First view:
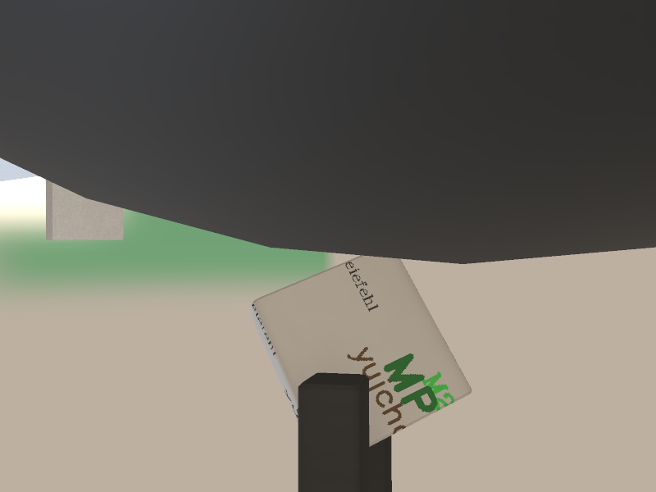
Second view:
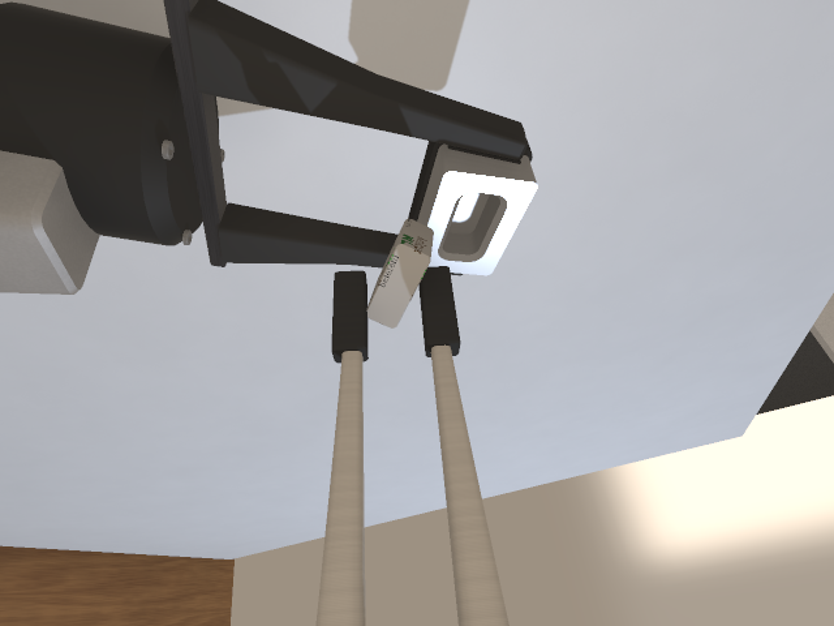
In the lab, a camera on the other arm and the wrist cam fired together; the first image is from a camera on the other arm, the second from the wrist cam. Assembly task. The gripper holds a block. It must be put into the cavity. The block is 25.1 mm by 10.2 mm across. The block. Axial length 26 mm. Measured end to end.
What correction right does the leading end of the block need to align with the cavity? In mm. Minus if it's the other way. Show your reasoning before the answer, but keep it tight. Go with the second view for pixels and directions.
Leading end at (405,256), cavity at (470,230)
Gap along the axis ≈ 11.1 mm
Pushed straight in, it lands at (403,232)
Its miss has a component of 67.5 px left
Scale that way ≈ 2.9 px/mm
Offset = 67.5 / 2.9 = 23.3 mm
Final answer: 23.3
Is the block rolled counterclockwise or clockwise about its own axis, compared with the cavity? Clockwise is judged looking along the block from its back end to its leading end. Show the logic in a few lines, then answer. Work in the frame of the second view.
Across its leading end, its midline runs from (391,250) to (419,263)
Matched to the cavity, that would run from (390,253) to (420,260)
So it's rolled about 13° clockwise
Final answer: Clockwise
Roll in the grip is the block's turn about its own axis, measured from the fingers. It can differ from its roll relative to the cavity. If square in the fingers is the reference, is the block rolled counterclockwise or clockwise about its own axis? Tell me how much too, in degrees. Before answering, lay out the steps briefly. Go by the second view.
Across its leading end, its midline runs from (391,250) to (419,263)
Square in the fingers, that would run from (389,256) to (420,256)
So it's rolled about 27° clockwise
Final answer: Clockwise, 27°
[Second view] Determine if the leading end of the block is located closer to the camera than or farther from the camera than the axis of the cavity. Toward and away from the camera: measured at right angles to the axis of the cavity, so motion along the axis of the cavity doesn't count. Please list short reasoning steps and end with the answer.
The second view: leading end at (405,256), cavity at (470,230)
The first view: leading end at (321,280), cavity at (346,226)
Let g be the gap along the axis, d the offset away from the second view's camera, and s the offset to the right in the second view
s ≈ -23.3 mm
In the second view it looks 3.9 mm out along the axis: 0.72 g + 0.69 d + 0.07 s = 3.9
In the first view it looks -4.2 mm across the axis (right is positive): -0.94 d + 0.33 s = -4.2
Solving: g = 11.2 mm, d = -3.7 mm
Final answer: Closer
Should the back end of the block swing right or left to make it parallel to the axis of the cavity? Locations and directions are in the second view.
Right
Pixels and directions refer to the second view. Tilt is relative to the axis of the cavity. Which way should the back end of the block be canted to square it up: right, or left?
It should be canted right.
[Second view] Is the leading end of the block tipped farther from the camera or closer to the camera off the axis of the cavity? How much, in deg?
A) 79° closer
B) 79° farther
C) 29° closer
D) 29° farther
D
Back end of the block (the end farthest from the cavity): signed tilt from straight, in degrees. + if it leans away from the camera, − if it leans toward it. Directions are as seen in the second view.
-29°
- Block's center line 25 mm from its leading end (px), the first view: (392,423)
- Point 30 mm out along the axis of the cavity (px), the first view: (347,372)
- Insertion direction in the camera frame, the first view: [0.00, -1.00, 0.06]
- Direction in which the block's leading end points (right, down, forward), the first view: [-0.43, -0.85, 0.29]
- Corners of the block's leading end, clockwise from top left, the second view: (406,216), (435,230), (403,294), (376,281)
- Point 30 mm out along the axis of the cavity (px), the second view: (484,299)
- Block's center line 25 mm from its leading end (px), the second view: (397,286)
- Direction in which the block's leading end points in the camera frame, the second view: [0.07, -0.45, 0.89]
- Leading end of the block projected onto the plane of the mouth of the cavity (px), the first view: (321,213)
